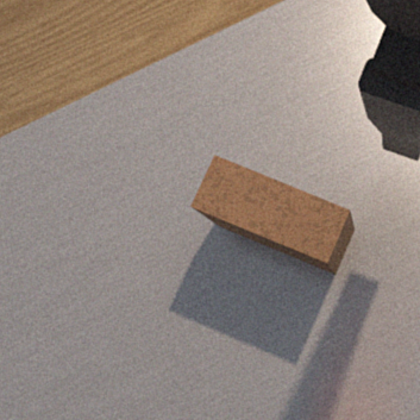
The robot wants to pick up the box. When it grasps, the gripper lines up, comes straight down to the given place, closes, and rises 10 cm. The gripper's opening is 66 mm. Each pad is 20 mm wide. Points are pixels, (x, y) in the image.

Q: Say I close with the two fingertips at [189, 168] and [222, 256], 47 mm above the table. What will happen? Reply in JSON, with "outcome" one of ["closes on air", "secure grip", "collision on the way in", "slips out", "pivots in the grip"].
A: {"outcome": "slips out"}
